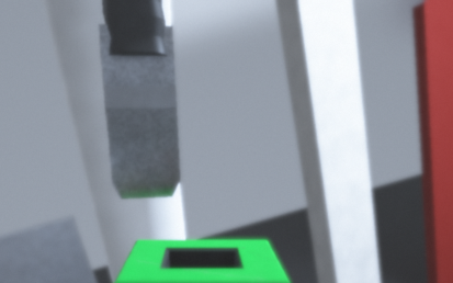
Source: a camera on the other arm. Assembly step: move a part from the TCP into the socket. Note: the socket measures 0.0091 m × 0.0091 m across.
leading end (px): [145, 197]
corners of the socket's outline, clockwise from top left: [168, 247], [234, 247], [239, 267], [163, 267]
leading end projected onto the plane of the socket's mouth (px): [148, 252]
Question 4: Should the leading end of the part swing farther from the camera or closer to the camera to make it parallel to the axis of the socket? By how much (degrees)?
farther, 9°
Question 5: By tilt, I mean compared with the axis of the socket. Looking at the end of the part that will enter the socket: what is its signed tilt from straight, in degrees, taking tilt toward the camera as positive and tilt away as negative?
9°
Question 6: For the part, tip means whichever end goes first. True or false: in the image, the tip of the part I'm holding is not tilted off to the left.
True
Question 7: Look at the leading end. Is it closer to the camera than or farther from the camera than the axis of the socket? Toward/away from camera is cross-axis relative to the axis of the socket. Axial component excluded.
farther
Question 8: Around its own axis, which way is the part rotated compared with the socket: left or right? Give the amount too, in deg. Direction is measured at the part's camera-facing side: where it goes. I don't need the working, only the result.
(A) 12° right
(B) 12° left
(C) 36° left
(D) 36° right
A
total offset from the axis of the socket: 7.5 mm
